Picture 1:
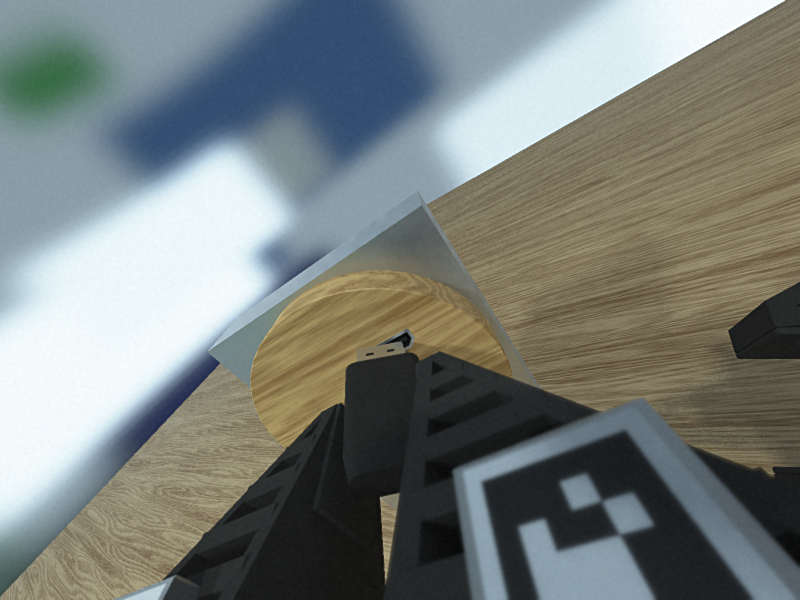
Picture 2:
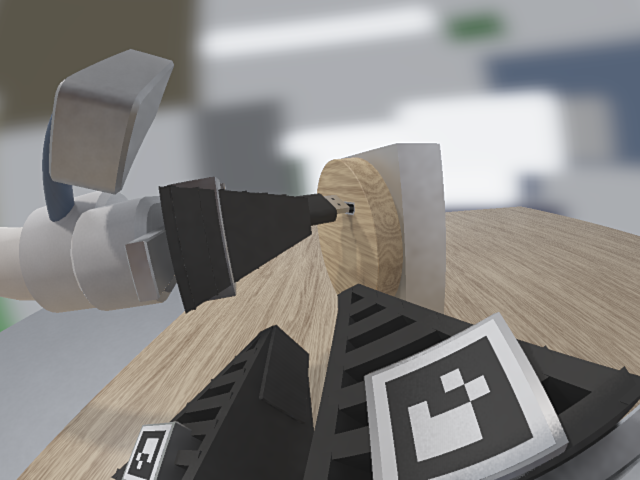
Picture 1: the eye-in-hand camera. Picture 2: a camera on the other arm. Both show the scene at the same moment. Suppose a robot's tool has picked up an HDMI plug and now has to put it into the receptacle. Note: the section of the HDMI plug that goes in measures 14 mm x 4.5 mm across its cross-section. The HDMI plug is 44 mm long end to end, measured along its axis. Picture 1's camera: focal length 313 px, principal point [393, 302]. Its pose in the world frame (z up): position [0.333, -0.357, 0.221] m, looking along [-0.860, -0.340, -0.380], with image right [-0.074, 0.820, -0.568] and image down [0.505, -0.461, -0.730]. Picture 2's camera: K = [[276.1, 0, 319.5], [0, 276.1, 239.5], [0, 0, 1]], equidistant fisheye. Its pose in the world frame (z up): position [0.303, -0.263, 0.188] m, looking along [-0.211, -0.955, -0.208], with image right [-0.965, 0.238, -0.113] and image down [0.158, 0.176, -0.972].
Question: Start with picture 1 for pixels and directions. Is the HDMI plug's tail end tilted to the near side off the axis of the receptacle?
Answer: yes

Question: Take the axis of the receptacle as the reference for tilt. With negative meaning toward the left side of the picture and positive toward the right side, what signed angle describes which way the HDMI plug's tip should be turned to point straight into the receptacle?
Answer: +8°

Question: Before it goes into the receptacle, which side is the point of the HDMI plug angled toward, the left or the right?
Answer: It's angled toward the left.

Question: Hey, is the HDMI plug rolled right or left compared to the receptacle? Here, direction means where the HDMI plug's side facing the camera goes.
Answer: right
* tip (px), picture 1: [380, 351]
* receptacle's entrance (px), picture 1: [391, 347]
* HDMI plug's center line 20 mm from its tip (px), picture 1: [387, 392]
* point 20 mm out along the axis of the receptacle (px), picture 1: [389, 394]
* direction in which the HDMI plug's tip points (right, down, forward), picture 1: [-0.13, -0.38, 0.92]
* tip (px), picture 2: [342, 204]
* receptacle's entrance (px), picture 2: [348, 208]
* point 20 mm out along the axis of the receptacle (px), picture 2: [311, 213]
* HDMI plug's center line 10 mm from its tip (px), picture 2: [325, 206]
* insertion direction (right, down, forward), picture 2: [0.95, -0.17, 0.27]
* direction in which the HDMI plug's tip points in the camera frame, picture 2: [0.88, -0.19, 0.44]
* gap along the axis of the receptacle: 2.2 mm
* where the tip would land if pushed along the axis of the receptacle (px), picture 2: [346, 203]
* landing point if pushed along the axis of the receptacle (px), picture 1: [380, 346]
